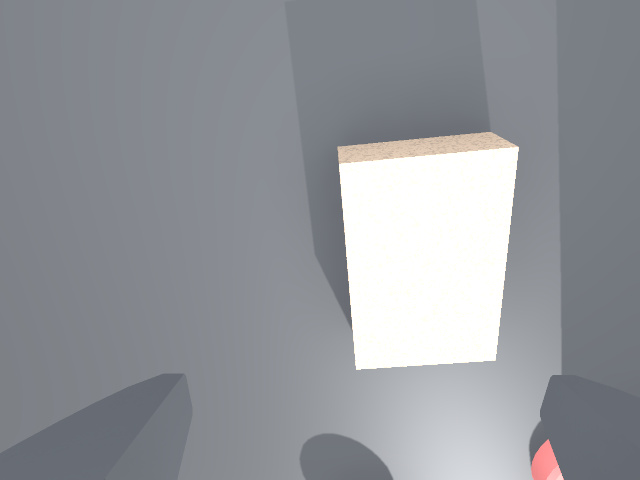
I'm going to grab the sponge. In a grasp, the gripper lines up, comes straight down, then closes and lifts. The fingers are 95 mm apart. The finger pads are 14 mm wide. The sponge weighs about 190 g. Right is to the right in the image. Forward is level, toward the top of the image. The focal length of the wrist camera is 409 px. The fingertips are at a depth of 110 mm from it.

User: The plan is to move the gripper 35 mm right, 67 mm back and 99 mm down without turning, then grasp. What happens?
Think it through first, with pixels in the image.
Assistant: Open fingertips: (322, 345) and (494, 345)
Their height above the table: 13 mm
Way in: clear.
The fingers overlap it by 17 mm from their tips.
Width at the pads: 71 mm
Once gripped, the pads press on it head-on.
Weight: about 190 g
Center of mass: (419, 257), 54 mm horizontally from the middle of where it's gripped
The pads can hold that.
Answer: It's held firmly, and lifts cleanly.
